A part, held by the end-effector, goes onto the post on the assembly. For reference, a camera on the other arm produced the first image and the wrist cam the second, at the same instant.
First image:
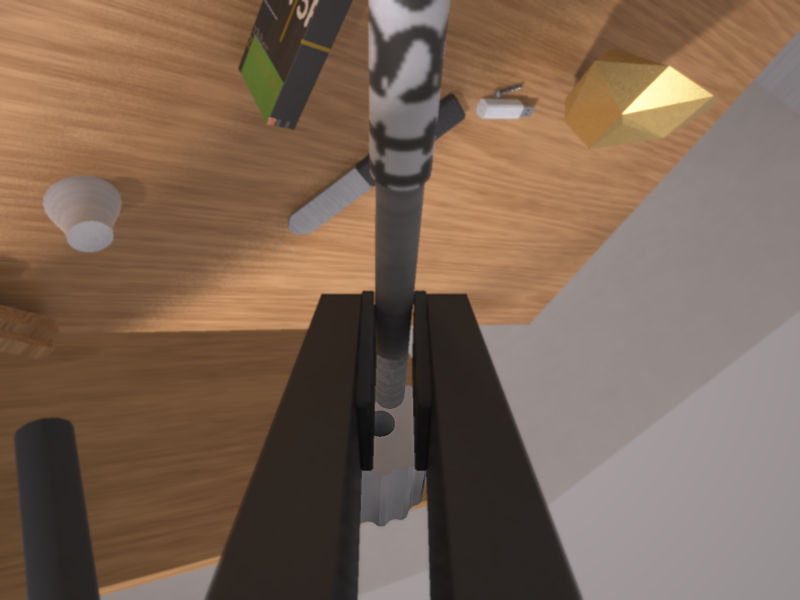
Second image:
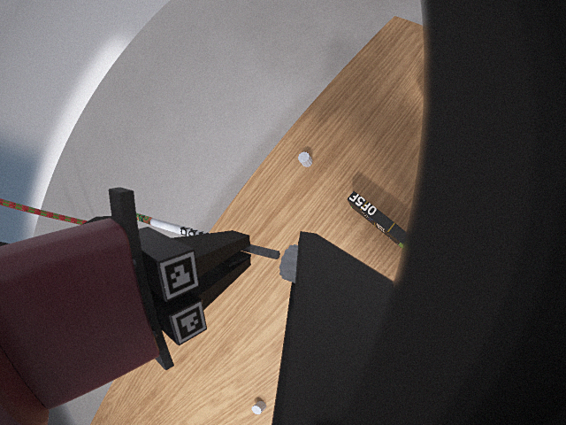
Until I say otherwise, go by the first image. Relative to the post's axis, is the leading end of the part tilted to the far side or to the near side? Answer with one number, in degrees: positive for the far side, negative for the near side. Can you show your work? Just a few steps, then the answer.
Leading end at [380, 423]
20 mm back along its center line: [377, 475]
If it were straight, that would be at [379, 463]
The difference has a component of 12.6 px to the near side
At about 4.74 px/mm, that's 12.6 / 4.74 = 2.7 mm
Its tail end leans asin(2.7 / 20) = 8° that way, so its leading end points to the far side
Final answer: 8
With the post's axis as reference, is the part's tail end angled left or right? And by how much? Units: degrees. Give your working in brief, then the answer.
Leading end at [380, 423]
20 mm back along its center line: [377, 475]
If it were straight, that would be at [379, 463]
The difference has a component of 1.0 px left
At about 4.84 px/mm, that's 1.0 / 4.84 = 0.2 mm
Its tail end leans asin(0.2 / 20) = 1° that way, so its leading end points right
Final answer: Left, 1°
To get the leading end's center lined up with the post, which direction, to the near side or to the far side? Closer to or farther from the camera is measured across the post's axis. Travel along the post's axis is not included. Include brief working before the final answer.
The first image: leading end at [380, 423], post at [389, 396]
The second image: leading end at [289, 261], post at [278, 255]
Let g be the gap along the axis, d the offset away from the first image's camera, and s the offset to the right in the first image
s ≈ -1.4 mm
In the first image it looks 4.8 mm out along the axis: 0.45 g - 0.9 d - 0.01 s = 4.8
In the second image it looks 6.5 mm out along the axis: 0.92 g + 0.34 d - 0.19 s = 6.5
Solving: g = 7.4 mm, d = -1.6 mm
Final answer: Far side
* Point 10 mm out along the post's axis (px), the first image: [388, 420]
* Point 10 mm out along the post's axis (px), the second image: [295, 259]
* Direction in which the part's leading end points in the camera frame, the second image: [-0.85, -0.18, 0.50]
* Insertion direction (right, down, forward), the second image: [-0.91, -0.14, 0.38]
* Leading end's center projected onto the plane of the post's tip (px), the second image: [277, 258]
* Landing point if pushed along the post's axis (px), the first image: [380, 405]
